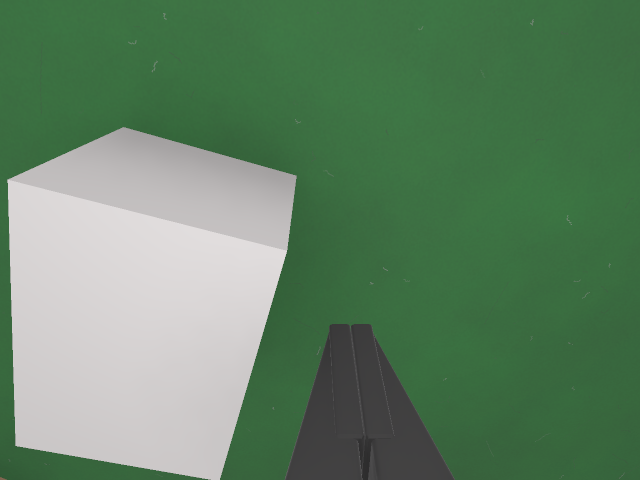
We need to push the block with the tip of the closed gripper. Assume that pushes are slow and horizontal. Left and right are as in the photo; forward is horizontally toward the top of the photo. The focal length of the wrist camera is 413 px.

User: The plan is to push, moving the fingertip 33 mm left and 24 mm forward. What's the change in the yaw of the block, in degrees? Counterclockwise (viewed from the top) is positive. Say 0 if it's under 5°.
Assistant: 24

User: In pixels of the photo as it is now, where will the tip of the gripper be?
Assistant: (218, 276)

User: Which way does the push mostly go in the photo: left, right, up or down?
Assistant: left
